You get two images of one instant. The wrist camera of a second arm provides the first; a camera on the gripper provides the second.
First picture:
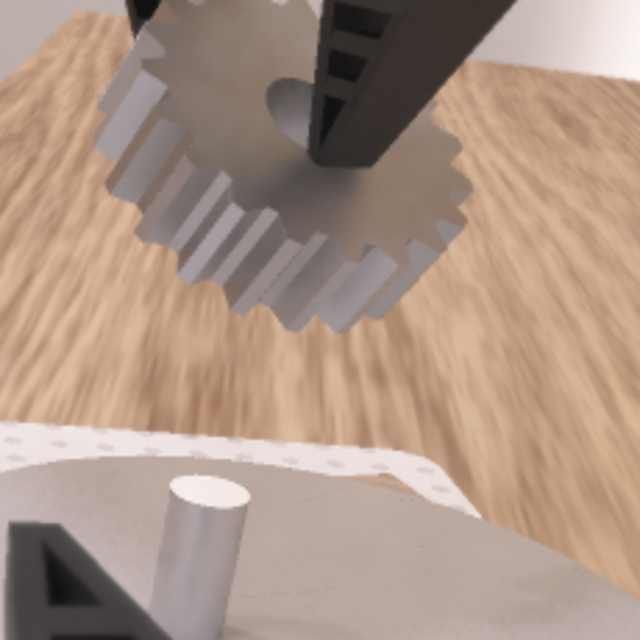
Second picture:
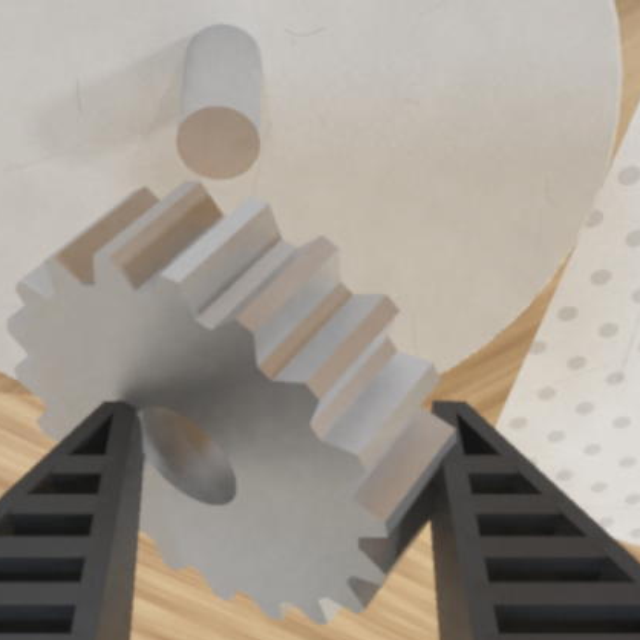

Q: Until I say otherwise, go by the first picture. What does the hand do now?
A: Tilt the grasped cog's rear end 22° left and 27° away from the camera, pivoting on its leading end. Shift the grasped cog 1.5 mm right and 7.0 mm toward the camera. Then slide it straight on.
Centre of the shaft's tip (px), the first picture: [209, 490]
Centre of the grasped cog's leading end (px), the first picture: [255, 189]
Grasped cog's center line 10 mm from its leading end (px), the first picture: [293, 139]
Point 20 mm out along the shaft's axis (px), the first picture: [233, 364]
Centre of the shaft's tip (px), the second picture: [218, 144]
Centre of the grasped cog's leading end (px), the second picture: [260, 379]
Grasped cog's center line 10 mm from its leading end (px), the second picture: [209, 432]
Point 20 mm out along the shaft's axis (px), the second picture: [212, 230]
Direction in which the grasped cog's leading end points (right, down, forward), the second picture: [0.56, -0.63, 0.54]
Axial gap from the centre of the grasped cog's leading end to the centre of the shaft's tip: 43.7 mm
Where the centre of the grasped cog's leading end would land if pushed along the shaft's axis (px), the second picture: [262, 165]
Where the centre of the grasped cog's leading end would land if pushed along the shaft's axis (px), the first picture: [203, 472]

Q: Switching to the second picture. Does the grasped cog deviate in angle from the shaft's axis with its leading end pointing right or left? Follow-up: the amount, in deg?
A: Right, 34°

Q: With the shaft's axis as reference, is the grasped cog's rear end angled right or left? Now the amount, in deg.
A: Left, 34°
